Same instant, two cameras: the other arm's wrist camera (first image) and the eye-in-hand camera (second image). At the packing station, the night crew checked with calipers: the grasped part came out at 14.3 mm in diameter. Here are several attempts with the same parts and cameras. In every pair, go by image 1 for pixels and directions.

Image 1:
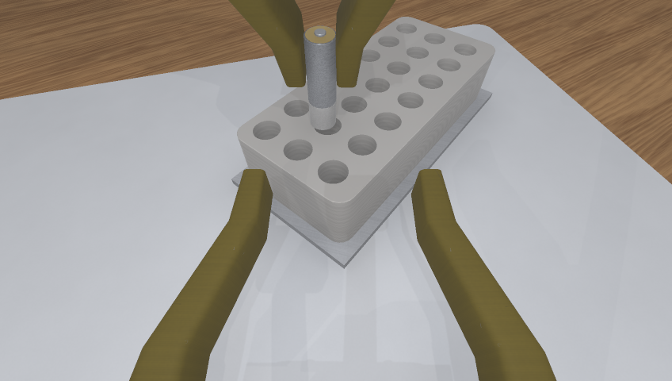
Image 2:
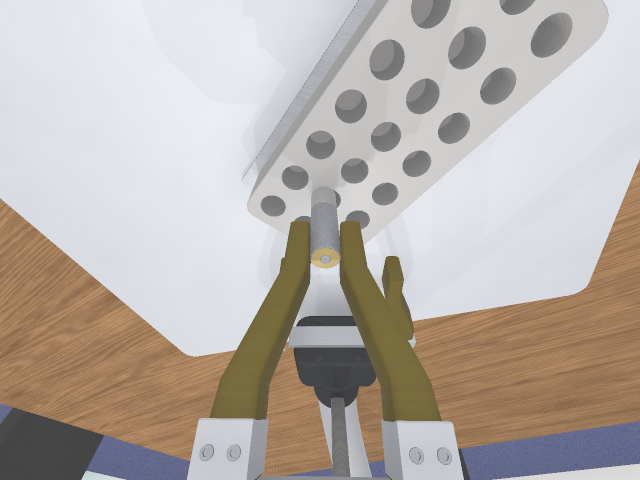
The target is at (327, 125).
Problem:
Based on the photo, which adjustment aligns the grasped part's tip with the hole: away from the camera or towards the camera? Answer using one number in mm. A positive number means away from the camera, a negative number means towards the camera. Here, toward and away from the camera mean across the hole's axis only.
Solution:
-3.1
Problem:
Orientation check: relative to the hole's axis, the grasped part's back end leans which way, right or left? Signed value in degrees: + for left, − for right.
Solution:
-1
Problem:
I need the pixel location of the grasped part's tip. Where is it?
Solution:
(323, 121)

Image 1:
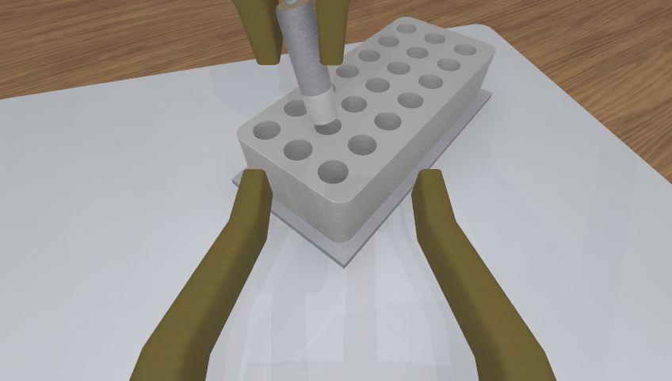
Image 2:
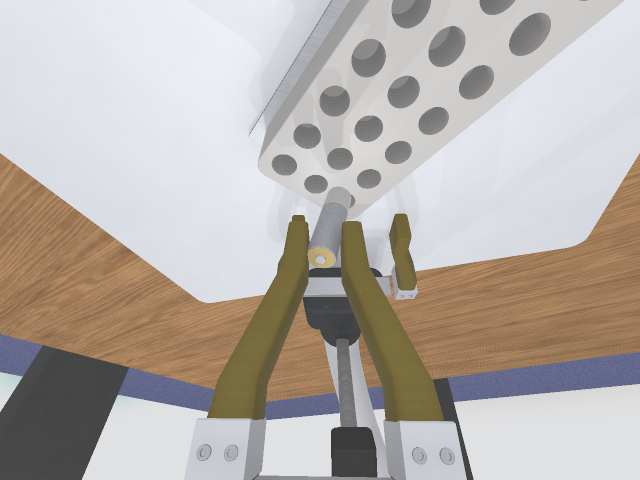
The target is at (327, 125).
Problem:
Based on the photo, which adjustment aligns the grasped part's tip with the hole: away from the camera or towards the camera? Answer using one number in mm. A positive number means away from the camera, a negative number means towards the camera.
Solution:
13.5
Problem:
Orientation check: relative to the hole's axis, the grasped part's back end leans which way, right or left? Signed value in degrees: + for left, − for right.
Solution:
11
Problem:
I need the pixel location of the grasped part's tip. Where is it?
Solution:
(324, 116)

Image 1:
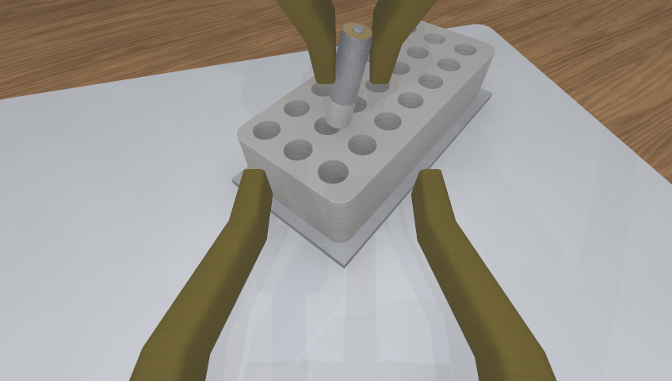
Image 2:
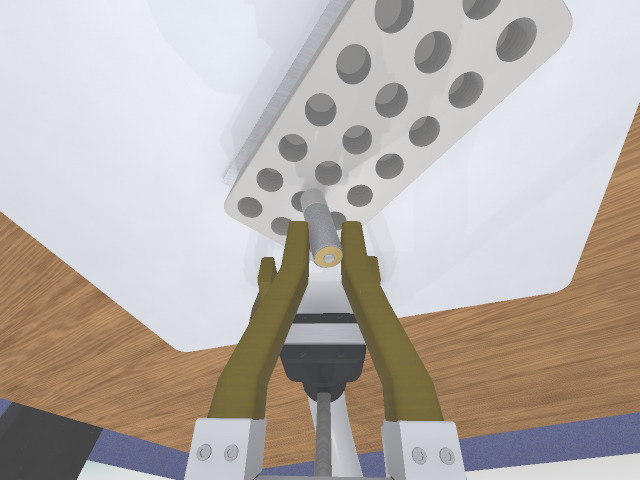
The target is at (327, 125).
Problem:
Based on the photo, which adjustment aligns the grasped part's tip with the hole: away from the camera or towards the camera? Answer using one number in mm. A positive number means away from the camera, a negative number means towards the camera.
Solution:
-2.8
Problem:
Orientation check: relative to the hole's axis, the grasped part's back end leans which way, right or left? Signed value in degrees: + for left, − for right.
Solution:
-10
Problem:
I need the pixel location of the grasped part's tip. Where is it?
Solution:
(337, 119)
